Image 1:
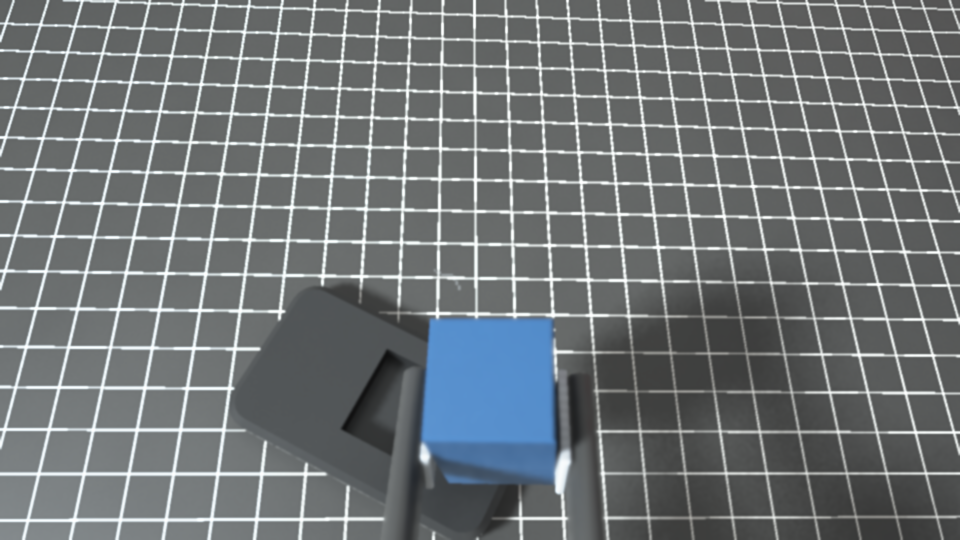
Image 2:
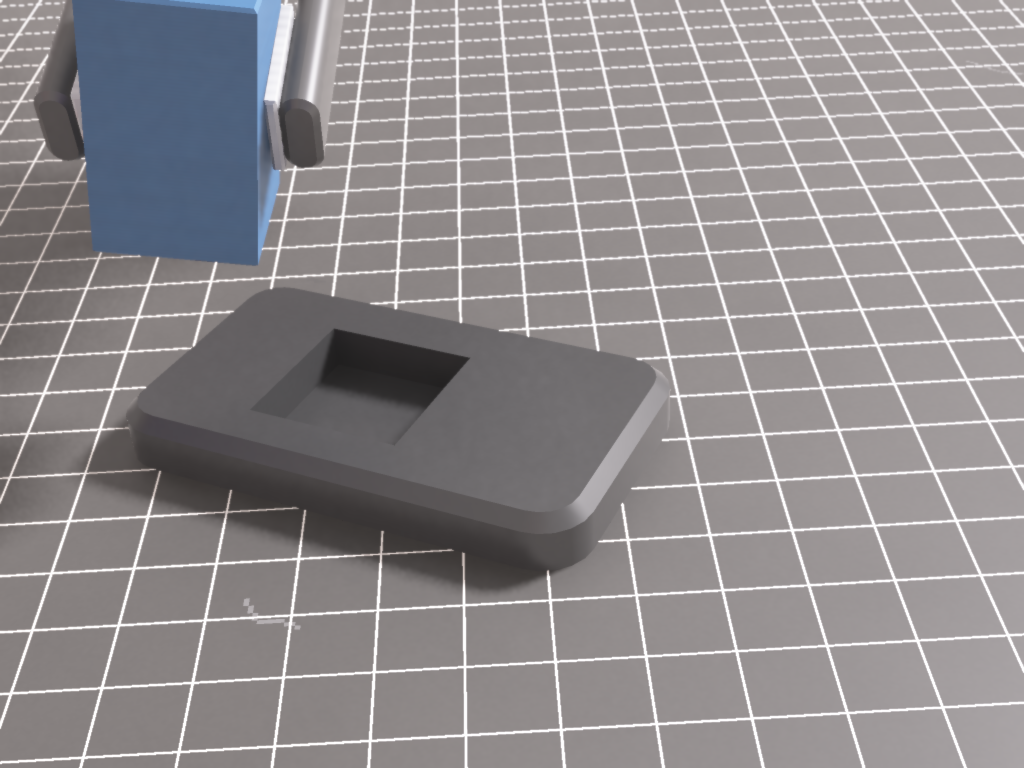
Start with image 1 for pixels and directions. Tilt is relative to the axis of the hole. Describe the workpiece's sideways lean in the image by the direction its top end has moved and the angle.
Left, 8°
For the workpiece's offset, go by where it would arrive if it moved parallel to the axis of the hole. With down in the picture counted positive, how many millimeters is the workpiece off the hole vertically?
9.6 mm
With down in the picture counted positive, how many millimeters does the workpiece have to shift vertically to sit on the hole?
-9.6 mm
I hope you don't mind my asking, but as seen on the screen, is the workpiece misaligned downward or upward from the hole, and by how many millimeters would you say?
Downward, 9.6 mm
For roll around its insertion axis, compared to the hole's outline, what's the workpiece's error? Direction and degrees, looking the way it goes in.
Counterclockwise 25°
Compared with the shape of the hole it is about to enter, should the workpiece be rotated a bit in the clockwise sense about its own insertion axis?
Yes
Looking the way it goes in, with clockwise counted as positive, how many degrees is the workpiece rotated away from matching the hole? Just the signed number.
-25
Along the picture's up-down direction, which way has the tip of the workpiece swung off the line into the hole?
Downward
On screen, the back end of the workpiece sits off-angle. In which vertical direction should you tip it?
Down
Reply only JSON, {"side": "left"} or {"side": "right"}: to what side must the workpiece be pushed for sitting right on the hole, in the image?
{"side": "left"}
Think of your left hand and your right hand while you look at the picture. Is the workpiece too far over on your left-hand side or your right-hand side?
It's too far over on the right-hand side.
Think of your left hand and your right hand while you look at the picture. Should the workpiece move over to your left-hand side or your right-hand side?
It should move over to the left-hand side.
